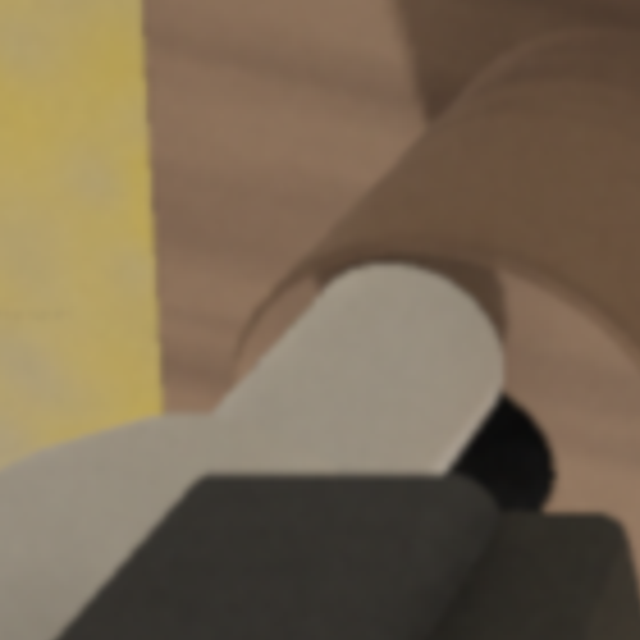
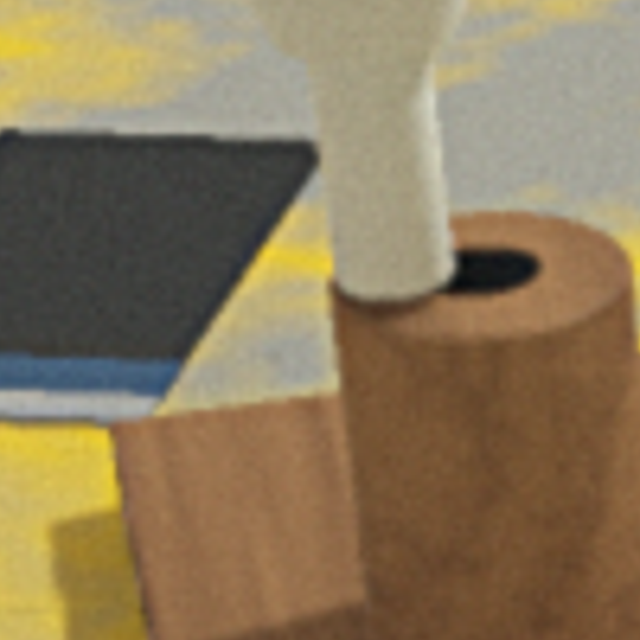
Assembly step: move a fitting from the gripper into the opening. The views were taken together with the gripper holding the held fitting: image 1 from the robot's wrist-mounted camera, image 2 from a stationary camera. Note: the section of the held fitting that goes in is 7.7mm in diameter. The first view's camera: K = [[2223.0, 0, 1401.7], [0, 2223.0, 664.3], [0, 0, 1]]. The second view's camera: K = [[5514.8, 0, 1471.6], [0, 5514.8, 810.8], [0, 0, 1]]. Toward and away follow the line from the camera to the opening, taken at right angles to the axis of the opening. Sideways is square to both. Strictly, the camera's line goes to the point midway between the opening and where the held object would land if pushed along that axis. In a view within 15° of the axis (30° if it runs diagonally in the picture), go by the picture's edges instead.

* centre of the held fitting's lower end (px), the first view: (412, 346)
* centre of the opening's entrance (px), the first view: (461, 456)
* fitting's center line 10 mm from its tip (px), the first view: (317, 462)
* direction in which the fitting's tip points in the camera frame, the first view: [-0.01, -0.56, 0.83]
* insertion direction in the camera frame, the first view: [0.00, -0.57, 0.82]
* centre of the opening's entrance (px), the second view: (480, 271)
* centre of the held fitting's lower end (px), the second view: (394, 275)
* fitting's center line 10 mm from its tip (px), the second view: (377, 133)
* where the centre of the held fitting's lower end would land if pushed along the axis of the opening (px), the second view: (396, 292)
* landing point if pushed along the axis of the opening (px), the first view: (423, 332)
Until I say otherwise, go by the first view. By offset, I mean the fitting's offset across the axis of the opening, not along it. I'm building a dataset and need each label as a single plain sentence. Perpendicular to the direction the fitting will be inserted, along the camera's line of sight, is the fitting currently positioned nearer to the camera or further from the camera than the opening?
It is positioned nearer to the camera.
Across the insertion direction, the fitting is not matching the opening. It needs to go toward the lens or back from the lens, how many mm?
Back from the lens, 4.3 mm.
